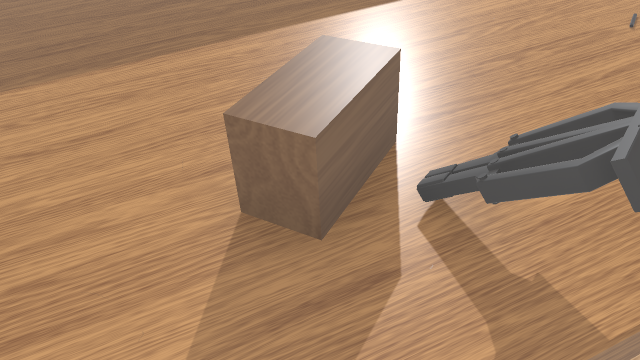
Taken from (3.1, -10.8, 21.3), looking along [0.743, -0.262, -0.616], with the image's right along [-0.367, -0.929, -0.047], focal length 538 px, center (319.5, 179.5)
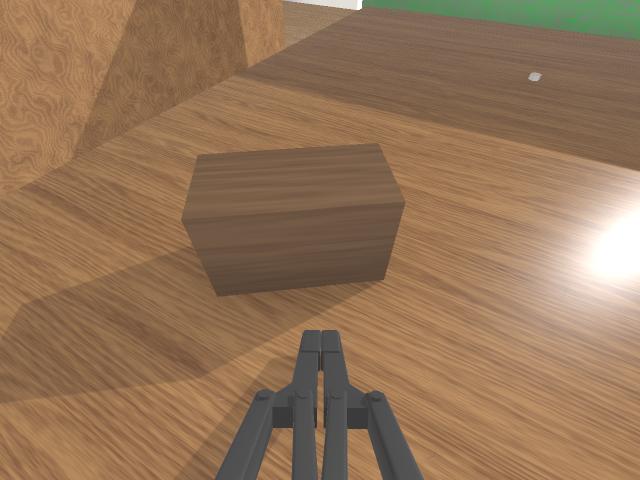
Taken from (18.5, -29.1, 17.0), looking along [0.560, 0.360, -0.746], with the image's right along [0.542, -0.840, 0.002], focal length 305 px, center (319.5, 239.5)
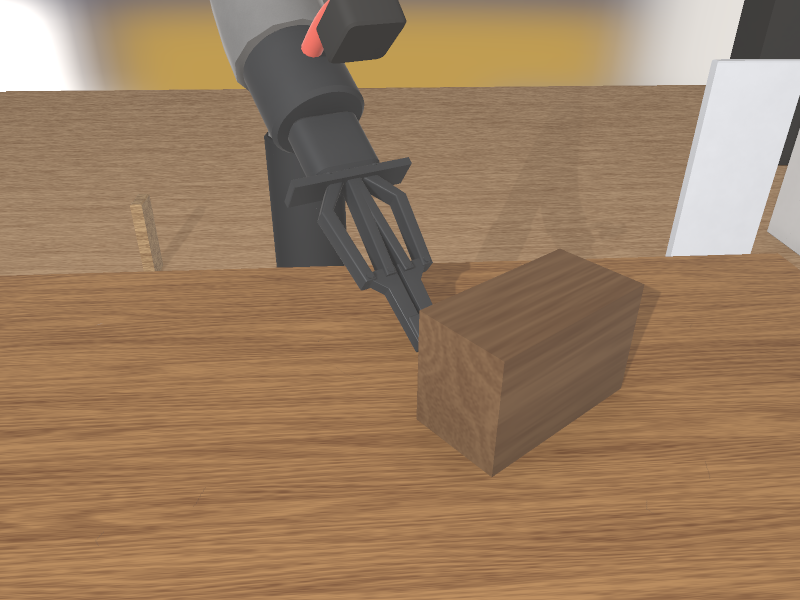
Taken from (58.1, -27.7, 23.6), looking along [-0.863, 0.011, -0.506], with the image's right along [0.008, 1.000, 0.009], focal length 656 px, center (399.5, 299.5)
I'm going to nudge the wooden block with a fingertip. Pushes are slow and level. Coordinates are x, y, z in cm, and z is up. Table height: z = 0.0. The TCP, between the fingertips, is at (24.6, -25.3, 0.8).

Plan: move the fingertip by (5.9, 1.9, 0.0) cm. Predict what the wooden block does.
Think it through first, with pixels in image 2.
The push goes from (321, 339) to (344, 255).
In image 2, it goes mostly up.
The center of mass is at (296, 221). Projected to the push's height, it's at (298, 248).
The push's line passes right of the center of mass.
Pushing up, right of the center of mass, turns it counterclockwise.
Answer: It slides, and turns counterclockwise by about 20° (seen from above).
